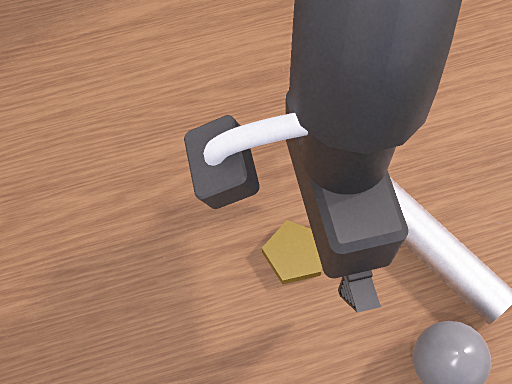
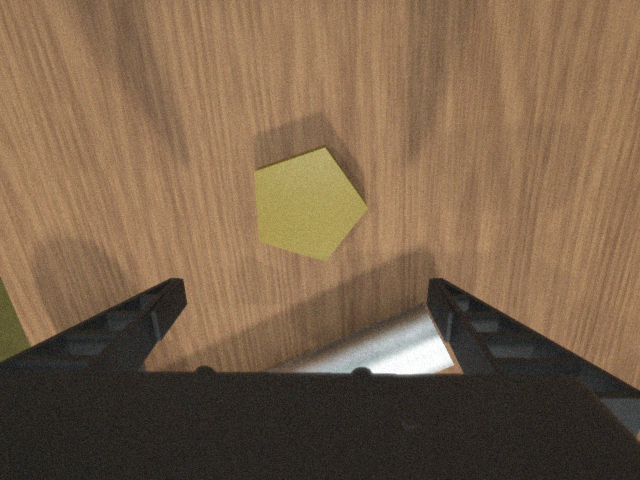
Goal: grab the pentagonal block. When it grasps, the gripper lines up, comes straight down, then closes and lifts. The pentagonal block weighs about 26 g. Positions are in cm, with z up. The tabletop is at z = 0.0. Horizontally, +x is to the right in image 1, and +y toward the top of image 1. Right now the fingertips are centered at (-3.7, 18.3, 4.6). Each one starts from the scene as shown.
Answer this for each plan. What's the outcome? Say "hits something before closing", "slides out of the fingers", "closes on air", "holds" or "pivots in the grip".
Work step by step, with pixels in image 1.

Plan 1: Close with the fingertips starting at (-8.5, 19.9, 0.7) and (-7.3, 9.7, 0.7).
Open fingertips: (271, 227) and (286, 340)
Their height above the table: 0.7 cm
Way in: clear.
The fingers overlap it by 0.6 cm from their tips.
They meet a corner or a slope.
That's too steep for friction to hold.
Answer: slides out of the fingers

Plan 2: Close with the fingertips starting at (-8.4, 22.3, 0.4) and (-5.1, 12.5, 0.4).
Open fingertips: (272, 205) and (311, 308)
Their height above the table: 0.4 cm
Way in: clear.
The fingers overlap it by 1.0 cm from their tips.
Width at the pads: 5.3 cm
Once gripped, the pads press on it about 20° from head-on.
Weight: about 26 g
Center of mass: (295, 252), 0.4 cm horizontally from the middle of where it's gripped
The pads can hold that.
Answer: holds

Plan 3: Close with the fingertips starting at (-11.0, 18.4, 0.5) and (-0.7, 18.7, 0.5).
Open fingertips: (243, 244) and (357, 240)
Their height above the table: 0.5 cm
Way in: clear.
The fingers overlap it by 0.8 cm from their tips.
Width at the pads: 5.1 cm
Once gripped, the pads press on it about 20° from head-on.
Weight: about 26 g
Center of mass: (295, 252), 1.0 cm horizontally from the middle of where it's gripped
The pads can hold that.
Answer: holds
